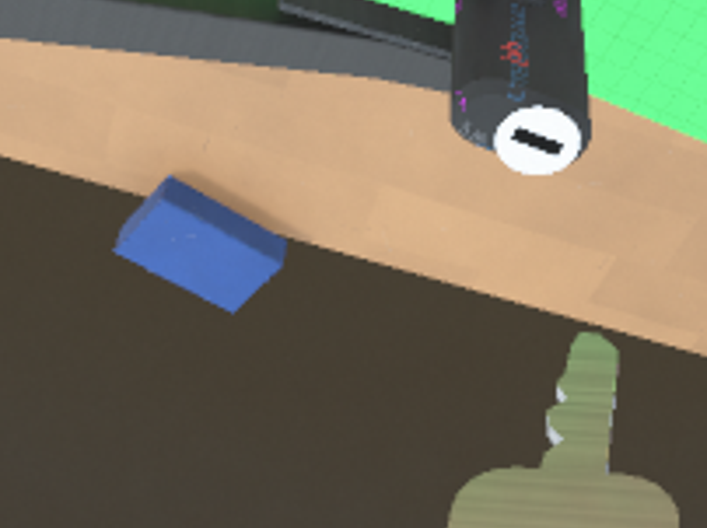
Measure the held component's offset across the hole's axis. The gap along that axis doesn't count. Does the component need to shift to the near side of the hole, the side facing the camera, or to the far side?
far
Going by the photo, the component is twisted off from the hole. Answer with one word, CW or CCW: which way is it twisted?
CCW
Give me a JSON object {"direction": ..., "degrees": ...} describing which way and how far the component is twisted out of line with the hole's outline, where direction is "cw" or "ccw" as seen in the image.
{"direction": "ccw", "degrees": 28.3}
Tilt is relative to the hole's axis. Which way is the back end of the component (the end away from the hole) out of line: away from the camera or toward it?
Toward it
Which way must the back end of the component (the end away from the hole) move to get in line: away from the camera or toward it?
Away from the camera
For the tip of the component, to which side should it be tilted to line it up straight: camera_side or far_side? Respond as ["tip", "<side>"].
["tip", "camera_side"]
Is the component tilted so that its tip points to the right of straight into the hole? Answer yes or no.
yes
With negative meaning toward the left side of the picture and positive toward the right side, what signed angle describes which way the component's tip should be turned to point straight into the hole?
-7.6°
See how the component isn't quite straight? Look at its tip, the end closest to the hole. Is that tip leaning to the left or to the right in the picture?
Right
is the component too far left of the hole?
no
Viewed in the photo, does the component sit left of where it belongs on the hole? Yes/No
No
